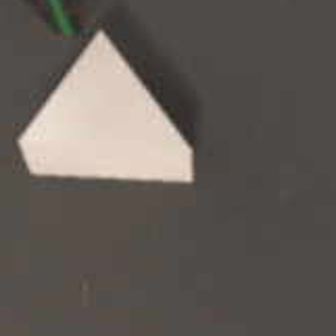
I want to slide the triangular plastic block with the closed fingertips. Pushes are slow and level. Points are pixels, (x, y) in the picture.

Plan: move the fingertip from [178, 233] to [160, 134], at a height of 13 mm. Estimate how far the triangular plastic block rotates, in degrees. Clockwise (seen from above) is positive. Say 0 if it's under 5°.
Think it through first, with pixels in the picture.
In the picture, it goes mostly up.
The center of mass is at [106, 122].
The push's line passes right of the center of mass.
Pushing up, right of the center of mass, turns it counterclockwise.
Answer: -27
